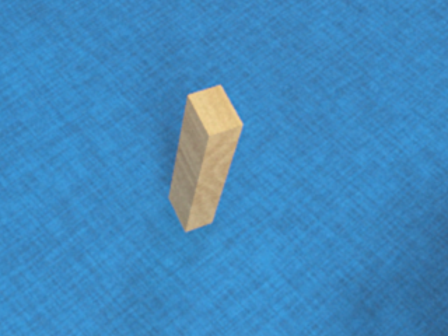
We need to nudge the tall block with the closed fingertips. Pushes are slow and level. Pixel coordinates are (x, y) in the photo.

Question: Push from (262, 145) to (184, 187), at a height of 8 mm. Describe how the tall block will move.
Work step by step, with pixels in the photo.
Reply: In the photo, it goes mostly left.
The center of mass is at (201, 165). Projected to the push's height, it's at (191, 203).
The push's line passes above the center of mass.
Pushing left, above the center of mass, turns it counterclockwise.
Answer: It slides, and turns counterclockwise by about 35° (seen from above).
